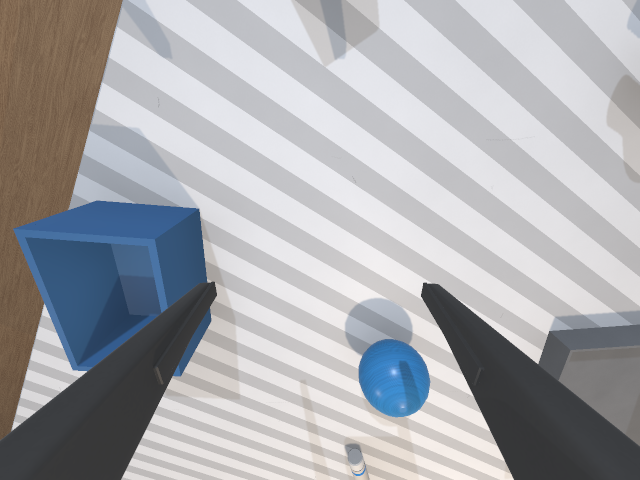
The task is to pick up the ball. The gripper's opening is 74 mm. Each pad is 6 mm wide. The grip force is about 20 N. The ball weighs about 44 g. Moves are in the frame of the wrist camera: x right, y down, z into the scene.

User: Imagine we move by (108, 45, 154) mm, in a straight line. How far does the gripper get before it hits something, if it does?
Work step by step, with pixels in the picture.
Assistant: Path of the gripper's tip: (319, 288) to (433, 305)
Height above the table: 87 mm to -36 mm
After 138 mm, a finger hits the table at (468, 300).
Answer: About 138 mm
